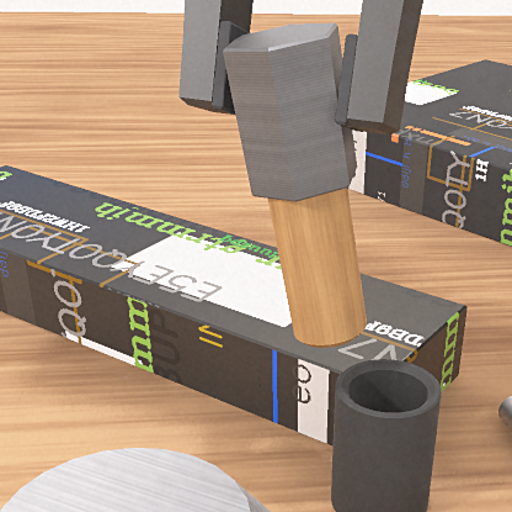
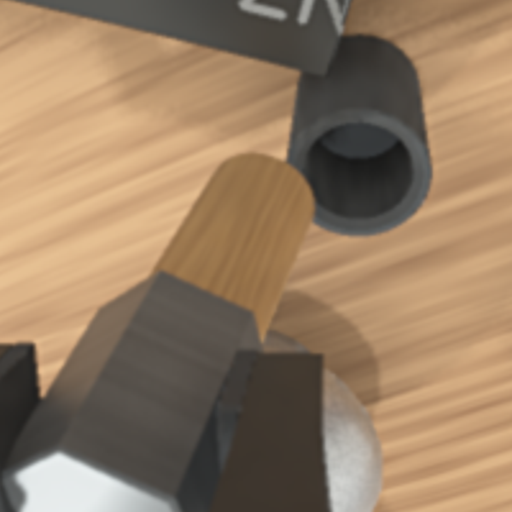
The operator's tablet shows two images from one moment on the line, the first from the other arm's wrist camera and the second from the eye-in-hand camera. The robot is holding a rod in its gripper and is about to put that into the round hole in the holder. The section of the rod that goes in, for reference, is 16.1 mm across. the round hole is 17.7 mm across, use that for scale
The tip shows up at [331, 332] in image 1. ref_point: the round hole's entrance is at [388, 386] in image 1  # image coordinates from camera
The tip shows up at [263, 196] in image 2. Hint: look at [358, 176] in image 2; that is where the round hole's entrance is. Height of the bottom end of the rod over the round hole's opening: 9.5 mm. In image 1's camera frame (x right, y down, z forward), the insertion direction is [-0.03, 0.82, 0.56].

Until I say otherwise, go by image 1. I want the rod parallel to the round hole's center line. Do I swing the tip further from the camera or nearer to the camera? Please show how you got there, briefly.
If it were straight, the rod would be seen about 60° from end-on
It's seen about 63° from end-on
Its back end leans 63 - 60 = 3° further from the camera, so its tip points nearer to the camera
Answer: Further
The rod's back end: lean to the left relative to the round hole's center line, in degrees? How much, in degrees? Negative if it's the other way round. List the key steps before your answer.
Tip at [331, 332]
50 mm back along its center line: [291, 99]
If it were straight, that would be at [339, 99]
The difference has a component of 48.4 px to the left
At about 5.31 px/mm, that's 48.4 / 5.31 = 9.1 mm
Its back end leans asin(9.1 / 50) = 10° that way, so its tip points to the right
Answer: 10
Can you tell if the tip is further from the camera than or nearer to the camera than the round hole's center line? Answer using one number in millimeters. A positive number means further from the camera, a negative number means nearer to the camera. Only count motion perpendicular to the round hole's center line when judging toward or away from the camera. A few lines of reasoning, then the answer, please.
Image 1: tip at [331, 332], round hole at [388, 386]
Image 2: tip at [263, 196], round hole at [358, 176]
Let g be the gap along the axis, d the offset away from image 1's camera, and s the offset to the right in image 1
s ≈ -13.1 mm
In image 1 it looks 10.6 mm out along the axis: 0.84 g + 0.54 d + 0.02 s = 10.6
In image 2 it looks 2.9 mm out along the axis: 0.5 g - 0.84 d - 0.2 s = 2.9
Solving: g = 9.5 mm, d = 5.3 mm
Answer: 5.3
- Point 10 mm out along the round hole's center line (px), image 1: [391, 346]
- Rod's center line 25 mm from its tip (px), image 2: [209, 300]
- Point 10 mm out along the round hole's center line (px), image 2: [358, 210]
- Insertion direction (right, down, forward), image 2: [-0.06, -0.53, 0.84]
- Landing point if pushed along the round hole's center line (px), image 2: [268, 164]
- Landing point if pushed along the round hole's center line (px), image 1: [329, 370]
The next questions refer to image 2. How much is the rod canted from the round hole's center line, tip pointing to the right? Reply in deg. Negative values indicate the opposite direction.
11
